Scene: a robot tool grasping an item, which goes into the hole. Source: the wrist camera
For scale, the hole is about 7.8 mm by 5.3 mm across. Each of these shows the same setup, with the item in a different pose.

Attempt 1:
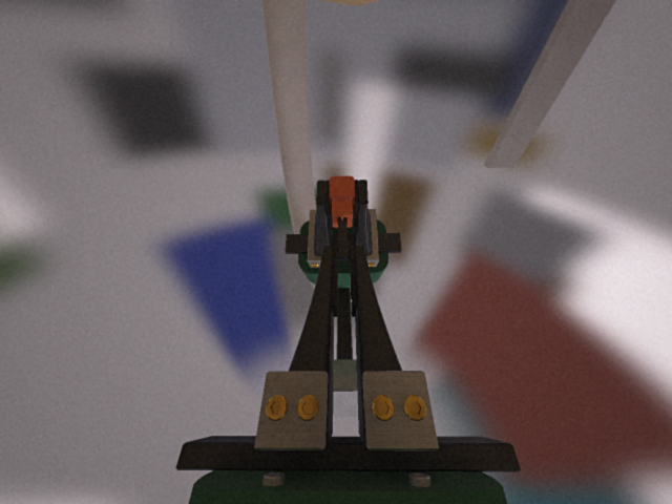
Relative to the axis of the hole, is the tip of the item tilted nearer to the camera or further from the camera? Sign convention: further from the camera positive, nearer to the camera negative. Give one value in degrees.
0
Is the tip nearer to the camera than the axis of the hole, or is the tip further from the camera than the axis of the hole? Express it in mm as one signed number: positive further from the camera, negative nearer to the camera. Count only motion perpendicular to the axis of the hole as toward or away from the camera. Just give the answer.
0.0
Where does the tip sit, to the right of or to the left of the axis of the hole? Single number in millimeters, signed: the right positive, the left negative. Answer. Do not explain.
0.0
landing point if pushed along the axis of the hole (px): (342, 221)

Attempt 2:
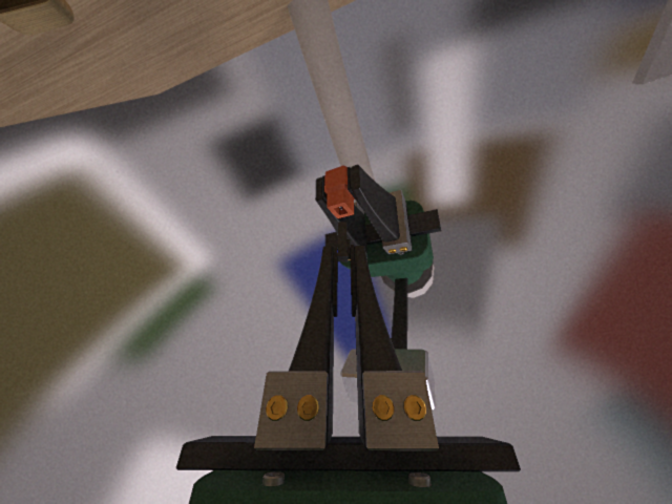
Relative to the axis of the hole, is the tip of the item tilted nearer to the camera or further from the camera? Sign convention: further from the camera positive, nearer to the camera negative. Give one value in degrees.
-1
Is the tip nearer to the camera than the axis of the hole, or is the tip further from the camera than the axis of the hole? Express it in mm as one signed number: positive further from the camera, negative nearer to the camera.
-1.4
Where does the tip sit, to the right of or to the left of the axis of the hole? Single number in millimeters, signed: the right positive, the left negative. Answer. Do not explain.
0.8
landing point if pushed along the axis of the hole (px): (342, 209)
